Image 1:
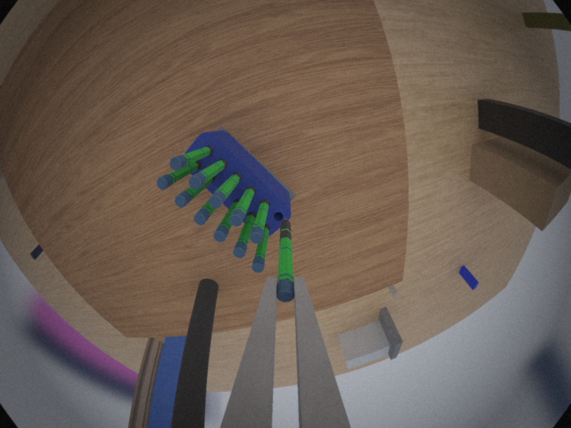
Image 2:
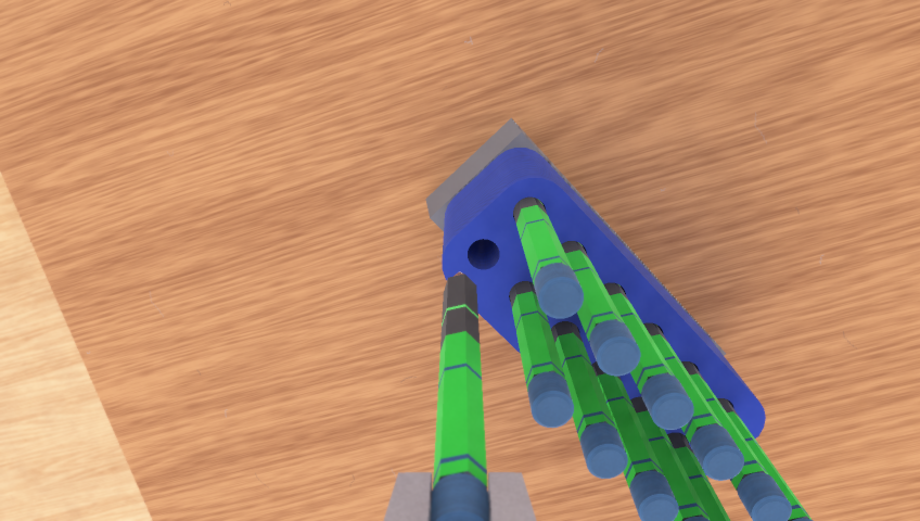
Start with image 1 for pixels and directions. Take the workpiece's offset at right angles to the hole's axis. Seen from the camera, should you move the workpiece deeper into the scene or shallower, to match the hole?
Deeper
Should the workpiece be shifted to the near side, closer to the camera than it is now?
No
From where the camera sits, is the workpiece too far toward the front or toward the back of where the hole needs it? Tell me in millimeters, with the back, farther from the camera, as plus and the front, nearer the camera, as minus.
-2.8 mm
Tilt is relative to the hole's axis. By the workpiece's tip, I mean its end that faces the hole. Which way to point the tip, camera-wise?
Toward the camera.
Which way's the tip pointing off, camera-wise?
Away from the camera.
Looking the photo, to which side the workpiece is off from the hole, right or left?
Right
